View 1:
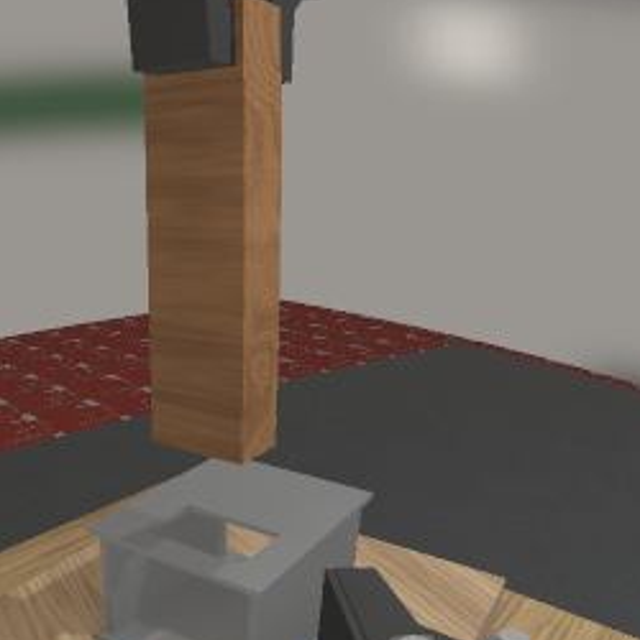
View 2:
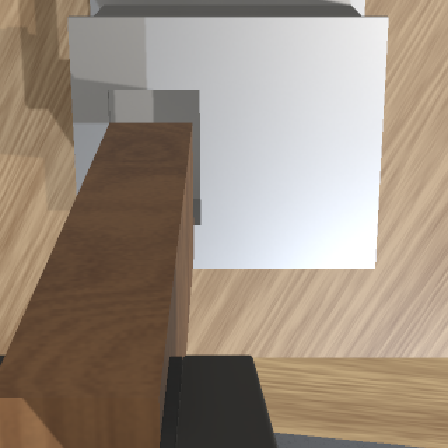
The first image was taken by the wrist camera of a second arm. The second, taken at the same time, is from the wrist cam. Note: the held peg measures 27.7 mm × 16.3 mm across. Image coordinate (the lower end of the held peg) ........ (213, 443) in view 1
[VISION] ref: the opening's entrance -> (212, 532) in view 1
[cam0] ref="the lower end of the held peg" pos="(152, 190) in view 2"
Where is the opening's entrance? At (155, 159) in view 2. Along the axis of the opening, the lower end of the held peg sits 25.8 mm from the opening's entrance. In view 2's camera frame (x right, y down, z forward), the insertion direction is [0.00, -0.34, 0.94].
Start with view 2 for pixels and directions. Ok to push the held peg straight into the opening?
Yes. It's lined up and straight, so push it straight in.

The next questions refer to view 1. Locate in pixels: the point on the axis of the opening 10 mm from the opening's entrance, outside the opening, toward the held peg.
(213, 500)

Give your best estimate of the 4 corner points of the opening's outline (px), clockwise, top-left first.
(145, 530), (188, 505), (280, 534), (241, 565)

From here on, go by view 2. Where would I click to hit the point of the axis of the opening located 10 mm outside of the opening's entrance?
(152, 171)

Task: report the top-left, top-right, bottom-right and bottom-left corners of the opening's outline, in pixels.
(107, 89), (199, 89), (200, 225), (113, 225)

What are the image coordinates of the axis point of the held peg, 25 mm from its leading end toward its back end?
(143, 231)

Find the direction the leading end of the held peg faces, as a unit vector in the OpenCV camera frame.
[0.00, -0.34, 0.94]

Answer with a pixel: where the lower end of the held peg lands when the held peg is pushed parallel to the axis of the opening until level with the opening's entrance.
(160, 156)

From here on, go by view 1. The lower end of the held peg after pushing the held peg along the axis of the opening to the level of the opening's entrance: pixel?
(212, 530)

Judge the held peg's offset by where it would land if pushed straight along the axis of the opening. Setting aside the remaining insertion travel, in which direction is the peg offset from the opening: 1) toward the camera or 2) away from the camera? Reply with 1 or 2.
2
